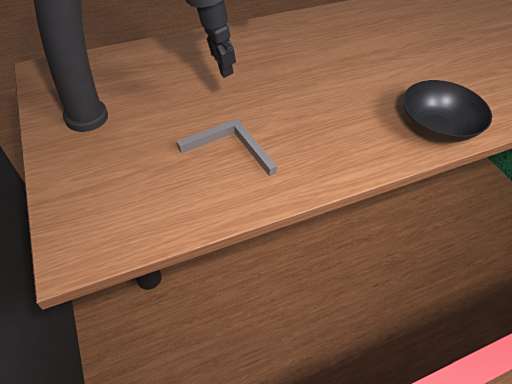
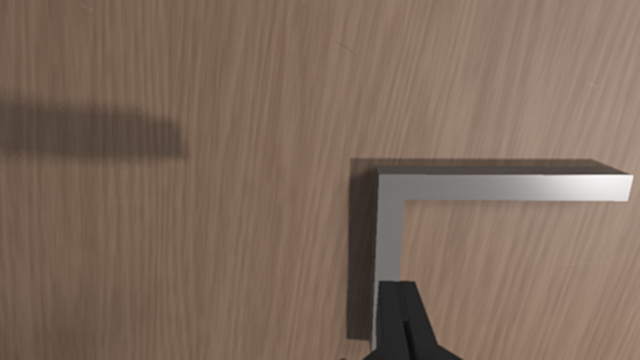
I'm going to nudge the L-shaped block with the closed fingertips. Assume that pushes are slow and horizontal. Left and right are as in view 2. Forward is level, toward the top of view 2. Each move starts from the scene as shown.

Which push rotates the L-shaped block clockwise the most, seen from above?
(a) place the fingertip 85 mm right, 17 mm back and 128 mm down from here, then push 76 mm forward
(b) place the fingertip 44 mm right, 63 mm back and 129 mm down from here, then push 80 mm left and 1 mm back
(b)

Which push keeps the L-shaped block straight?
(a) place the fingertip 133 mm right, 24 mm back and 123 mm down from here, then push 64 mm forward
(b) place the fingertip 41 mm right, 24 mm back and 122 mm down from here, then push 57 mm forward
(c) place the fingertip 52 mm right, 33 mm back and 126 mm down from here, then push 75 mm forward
(c)

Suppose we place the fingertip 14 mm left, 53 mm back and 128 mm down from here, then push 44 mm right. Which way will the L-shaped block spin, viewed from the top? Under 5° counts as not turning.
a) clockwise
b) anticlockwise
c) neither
b

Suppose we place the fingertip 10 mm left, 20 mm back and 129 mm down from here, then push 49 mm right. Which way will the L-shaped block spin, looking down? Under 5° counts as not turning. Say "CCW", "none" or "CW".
none

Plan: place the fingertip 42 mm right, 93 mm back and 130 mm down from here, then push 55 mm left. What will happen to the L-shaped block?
It slides, and turns clockwise by about 20° (seen from above).

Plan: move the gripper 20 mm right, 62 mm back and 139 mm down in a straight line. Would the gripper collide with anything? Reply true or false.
true

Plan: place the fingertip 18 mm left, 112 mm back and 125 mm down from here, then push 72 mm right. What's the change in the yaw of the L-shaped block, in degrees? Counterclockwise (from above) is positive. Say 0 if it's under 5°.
24

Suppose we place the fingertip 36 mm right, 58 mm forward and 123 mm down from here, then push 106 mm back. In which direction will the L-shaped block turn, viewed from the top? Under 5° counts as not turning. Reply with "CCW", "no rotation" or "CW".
CCW

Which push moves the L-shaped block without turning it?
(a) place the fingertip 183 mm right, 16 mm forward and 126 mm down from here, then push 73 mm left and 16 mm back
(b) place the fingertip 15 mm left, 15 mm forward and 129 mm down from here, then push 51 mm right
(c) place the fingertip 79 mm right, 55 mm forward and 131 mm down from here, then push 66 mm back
(a)
